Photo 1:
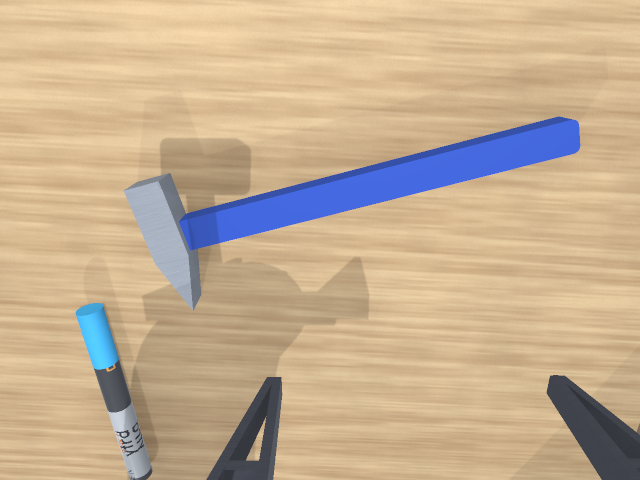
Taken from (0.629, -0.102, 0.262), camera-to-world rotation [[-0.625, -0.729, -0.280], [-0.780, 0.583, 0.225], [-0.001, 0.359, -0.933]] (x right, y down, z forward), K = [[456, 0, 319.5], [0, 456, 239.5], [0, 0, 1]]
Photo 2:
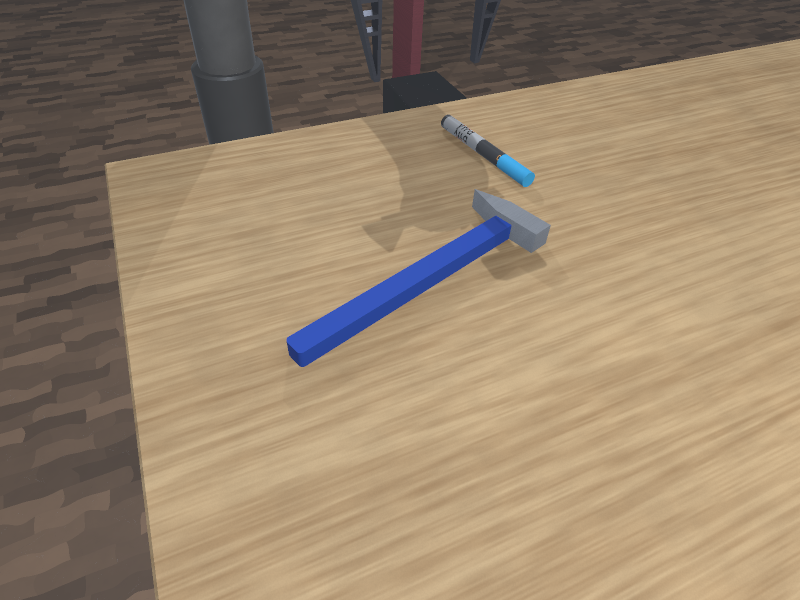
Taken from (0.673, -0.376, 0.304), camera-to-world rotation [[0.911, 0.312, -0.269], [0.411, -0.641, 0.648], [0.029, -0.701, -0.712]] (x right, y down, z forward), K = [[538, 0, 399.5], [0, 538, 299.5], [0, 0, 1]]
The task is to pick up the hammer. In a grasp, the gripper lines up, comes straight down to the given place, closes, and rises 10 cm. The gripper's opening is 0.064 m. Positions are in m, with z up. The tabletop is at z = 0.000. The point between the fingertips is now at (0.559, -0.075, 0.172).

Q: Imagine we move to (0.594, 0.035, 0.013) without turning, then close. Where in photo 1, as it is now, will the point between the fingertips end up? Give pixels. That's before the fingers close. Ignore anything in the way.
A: (178, 266)

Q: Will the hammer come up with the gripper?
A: Yes
